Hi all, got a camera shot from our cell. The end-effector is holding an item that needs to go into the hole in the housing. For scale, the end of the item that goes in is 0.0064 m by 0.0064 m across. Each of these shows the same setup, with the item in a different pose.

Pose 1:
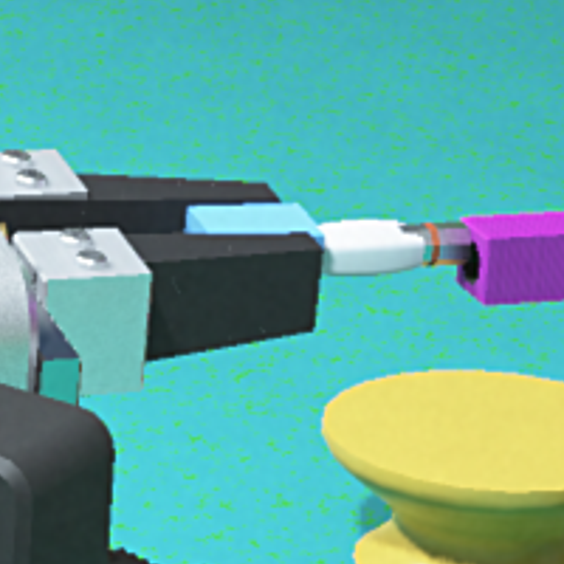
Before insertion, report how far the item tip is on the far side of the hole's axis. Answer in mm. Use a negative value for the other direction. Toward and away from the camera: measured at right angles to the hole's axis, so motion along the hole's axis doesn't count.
+2
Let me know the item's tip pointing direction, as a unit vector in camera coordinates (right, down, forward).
[0.93, -0.07, 0.36]

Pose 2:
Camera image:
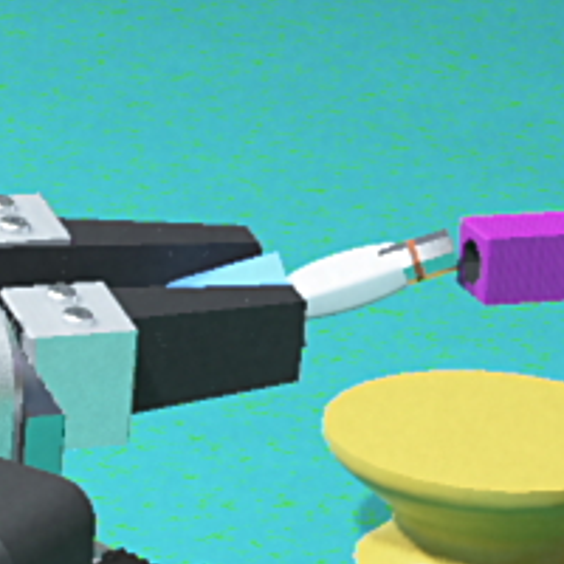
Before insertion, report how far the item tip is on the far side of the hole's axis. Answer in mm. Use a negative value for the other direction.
+2
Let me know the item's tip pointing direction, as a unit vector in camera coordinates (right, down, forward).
[0.95, -0.30, 0.00]

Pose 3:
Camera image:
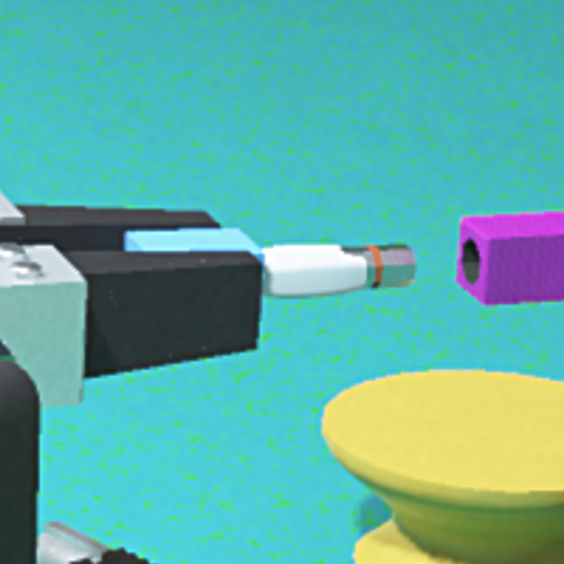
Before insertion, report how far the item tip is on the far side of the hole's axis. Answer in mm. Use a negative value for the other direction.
0
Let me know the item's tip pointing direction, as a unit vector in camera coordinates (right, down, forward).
[0.93, -0.07, 0.36]

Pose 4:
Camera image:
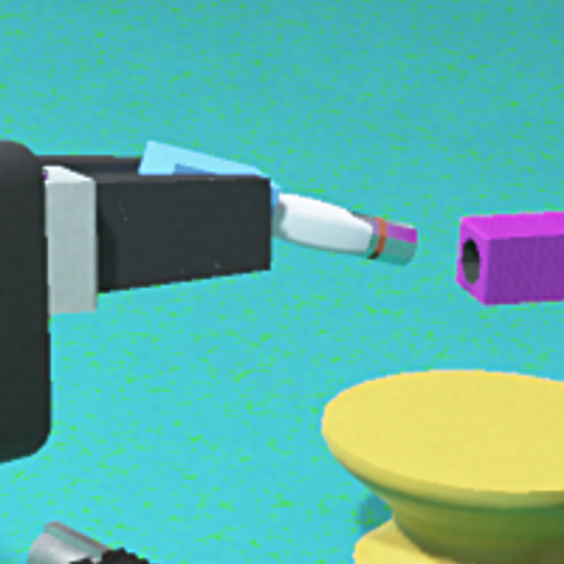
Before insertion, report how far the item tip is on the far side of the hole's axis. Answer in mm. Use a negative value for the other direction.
+3
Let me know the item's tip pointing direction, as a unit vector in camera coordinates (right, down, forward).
[0.89, 0.18, 0.42]

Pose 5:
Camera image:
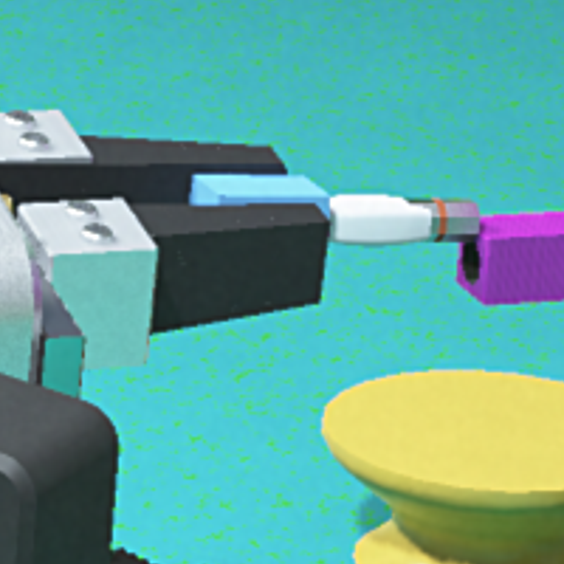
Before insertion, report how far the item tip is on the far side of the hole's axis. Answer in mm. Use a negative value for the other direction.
-2
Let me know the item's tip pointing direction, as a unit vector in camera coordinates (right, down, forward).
[0.94, -0.02, 0.35]

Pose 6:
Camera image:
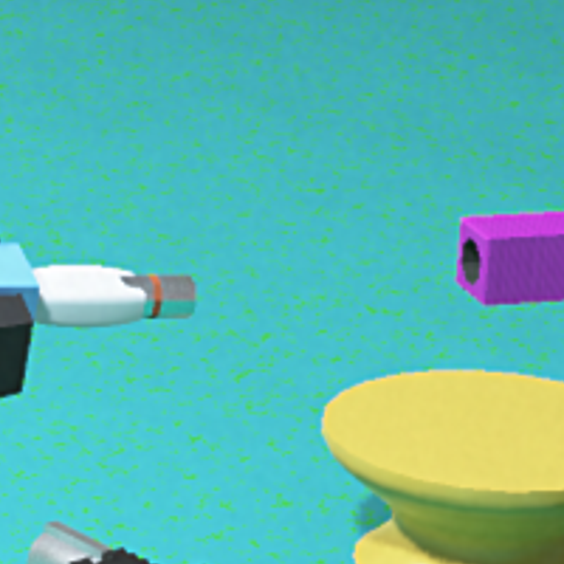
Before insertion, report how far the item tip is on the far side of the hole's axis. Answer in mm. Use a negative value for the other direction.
-5
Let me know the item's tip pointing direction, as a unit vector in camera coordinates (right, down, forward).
[0.92, -0.01, 0.38]
